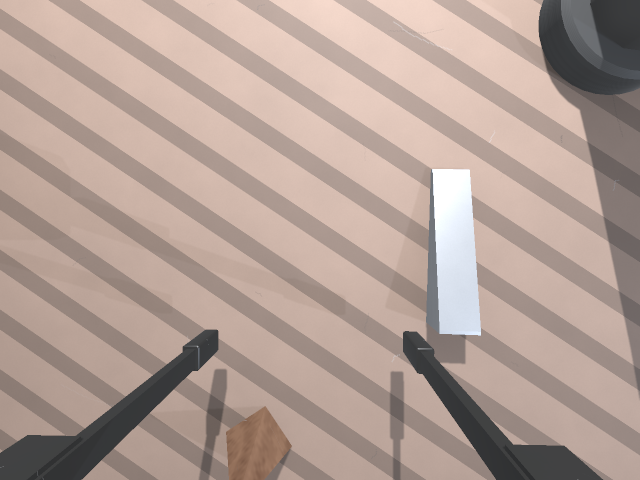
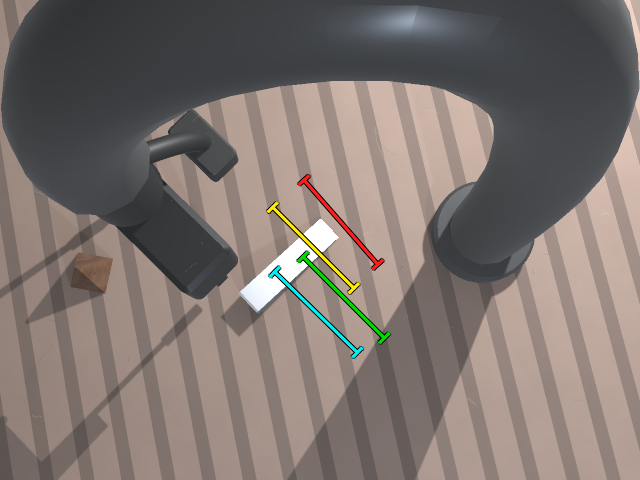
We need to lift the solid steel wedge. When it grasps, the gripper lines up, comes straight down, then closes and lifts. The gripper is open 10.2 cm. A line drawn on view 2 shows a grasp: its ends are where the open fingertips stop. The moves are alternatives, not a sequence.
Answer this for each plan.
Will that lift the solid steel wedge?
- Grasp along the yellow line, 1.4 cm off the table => No
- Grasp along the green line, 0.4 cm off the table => No
